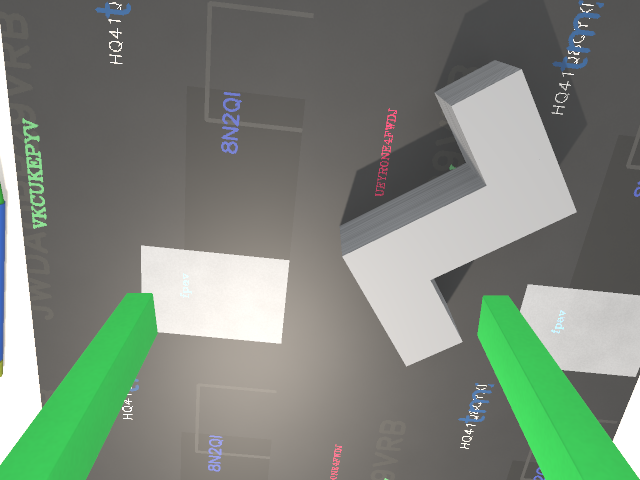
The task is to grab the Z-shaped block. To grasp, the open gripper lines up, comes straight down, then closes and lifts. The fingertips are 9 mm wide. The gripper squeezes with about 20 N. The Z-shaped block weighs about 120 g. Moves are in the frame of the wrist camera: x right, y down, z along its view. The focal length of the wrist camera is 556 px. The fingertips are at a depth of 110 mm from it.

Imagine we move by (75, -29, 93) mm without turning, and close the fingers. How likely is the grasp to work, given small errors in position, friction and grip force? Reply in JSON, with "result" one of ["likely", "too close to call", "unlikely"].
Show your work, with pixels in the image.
Open fingertips: (435, 199) and (611, 200)
Their height above the table: 43 mm
Way in: clear.
Between the pads: nothing. They close 10 mm short of it.
Answer: {"result": "unlikely"}
